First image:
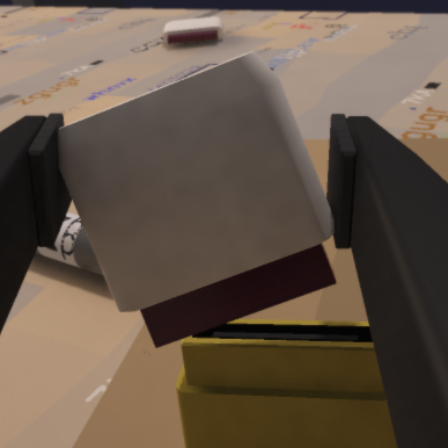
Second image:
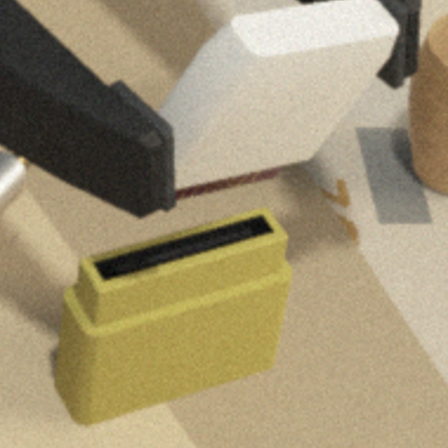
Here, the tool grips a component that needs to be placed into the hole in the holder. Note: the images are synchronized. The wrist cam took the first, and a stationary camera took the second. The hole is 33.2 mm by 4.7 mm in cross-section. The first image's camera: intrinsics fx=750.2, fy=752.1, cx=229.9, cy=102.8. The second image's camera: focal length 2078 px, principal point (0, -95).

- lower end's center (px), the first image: (245, 312)
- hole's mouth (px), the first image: (283, 332)
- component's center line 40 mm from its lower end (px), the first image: (157, 94)
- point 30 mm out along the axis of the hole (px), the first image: (269, 179)
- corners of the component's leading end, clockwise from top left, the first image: (160, 338), (335, 275), (337, 283), (155, 349)
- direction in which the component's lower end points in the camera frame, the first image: [0.37, 0.93, 0.07]
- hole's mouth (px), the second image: (184, 247)
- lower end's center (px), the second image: (201, 184)
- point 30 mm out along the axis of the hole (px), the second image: (204, 119)
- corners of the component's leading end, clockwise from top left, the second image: (124, 190), (260, 160), (273, 178), (137, 210)
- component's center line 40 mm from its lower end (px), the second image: (314, 29)
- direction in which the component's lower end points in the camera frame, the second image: [-0.40, 0.71, 0.58]
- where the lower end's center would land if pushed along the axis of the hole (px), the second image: (196, 217)
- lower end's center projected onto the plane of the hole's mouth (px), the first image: (250, 351)
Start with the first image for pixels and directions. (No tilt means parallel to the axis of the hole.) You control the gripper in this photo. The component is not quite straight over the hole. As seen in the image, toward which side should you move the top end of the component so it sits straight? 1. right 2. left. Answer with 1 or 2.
1
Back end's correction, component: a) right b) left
a
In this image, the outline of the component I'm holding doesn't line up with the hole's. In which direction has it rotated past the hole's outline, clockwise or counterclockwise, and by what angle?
Counterclockwise, 9.6°.
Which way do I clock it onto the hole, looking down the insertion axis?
Clockwise
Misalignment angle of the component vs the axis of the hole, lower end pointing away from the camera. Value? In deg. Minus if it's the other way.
-13.8
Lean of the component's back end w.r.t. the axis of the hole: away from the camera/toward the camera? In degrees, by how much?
away, 13.8°
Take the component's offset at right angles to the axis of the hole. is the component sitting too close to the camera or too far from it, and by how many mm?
too close to the camera, 4.6 mm
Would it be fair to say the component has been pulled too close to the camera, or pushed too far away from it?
pulled
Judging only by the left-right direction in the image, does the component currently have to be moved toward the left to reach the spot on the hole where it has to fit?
No
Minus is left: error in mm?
-6.2 mm
